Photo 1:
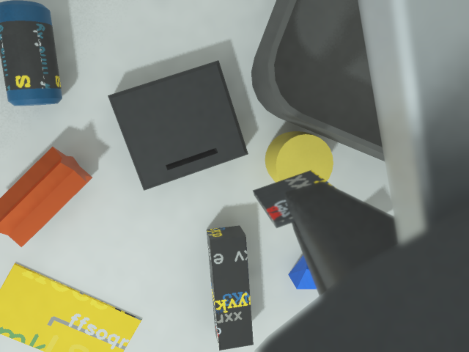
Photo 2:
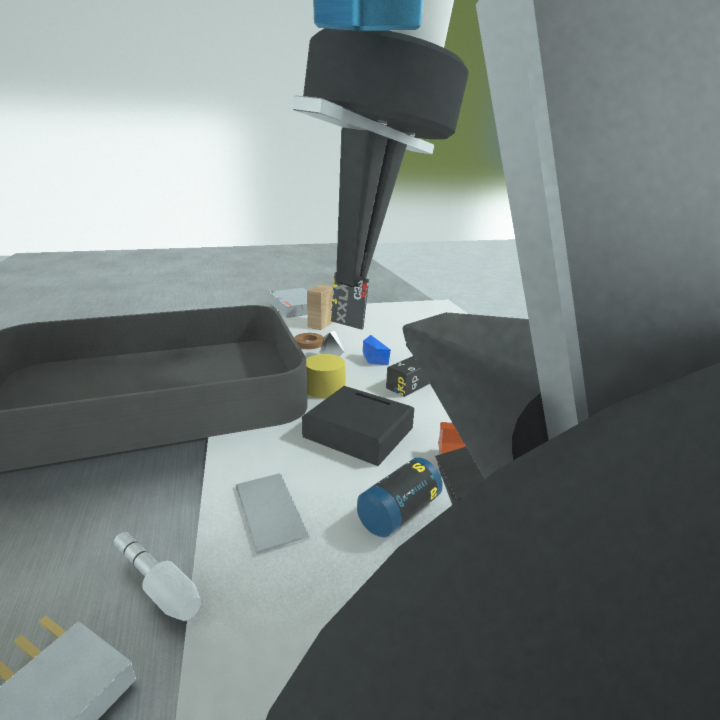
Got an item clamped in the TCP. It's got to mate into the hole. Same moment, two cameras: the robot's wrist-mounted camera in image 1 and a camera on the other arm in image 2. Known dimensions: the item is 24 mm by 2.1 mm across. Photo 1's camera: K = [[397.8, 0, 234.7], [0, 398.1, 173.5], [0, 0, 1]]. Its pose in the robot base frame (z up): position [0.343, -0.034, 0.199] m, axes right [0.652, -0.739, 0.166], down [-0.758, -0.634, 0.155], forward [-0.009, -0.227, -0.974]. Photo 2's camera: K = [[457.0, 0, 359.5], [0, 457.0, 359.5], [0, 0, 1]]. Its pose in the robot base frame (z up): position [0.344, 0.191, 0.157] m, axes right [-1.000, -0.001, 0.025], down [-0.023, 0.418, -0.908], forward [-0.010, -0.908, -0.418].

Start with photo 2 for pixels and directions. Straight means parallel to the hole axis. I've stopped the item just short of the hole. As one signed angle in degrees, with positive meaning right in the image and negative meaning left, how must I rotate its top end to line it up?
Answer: -5°

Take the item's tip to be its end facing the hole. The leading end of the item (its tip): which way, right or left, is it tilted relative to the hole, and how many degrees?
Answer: Left, 5°

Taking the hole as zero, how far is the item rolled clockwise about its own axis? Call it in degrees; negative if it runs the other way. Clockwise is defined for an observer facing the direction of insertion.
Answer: 0

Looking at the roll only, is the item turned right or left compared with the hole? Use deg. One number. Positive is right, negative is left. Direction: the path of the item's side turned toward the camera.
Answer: 0

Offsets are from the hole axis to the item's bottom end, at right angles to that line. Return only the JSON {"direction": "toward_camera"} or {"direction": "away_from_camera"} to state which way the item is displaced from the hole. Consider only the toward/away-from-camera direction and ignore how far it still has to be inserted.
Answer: {"direction": "away_from_camera"}

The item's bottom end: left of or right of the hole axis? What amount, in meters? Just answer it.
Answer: Left, 0.018 m

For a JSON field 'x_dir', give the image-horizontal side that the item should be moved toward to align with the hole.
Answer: right

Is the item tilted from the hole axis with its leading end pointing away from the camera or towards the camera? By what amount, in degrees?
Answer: Towards, 5 degrees
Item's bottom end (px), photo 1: (282, 182)
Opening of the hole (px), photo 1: (192, 159)
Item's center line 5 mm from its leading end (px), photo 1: (286, 186)
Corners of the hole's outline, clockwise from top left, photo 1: (165, 165), (216, 147), (217, 153), (167, 170)
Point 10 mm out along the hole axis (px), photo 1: (193, 161)
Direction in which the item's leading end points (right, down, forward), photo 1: [-0.17, -0.27, 0.95]
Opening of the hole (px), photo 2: (372, 398)
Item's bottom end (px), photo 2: (346, 325)
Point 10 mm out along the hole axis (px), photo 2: (373, 384)
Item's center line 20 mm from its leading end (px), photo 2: (349, 294)
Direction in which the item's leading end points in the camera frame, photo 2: [-0.11, 0.93, 0.34]
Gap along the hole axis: 0.038 m
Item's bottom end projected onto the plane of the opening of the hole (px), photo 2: (345, 378)
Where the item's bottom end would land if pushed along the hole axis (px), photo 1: (260, 168)

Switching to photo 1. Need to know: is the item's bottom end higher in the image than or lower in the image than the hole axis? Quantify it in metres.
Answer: Lower, 0.005 m

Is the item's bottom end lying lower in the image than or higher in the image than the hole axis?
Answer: Lower
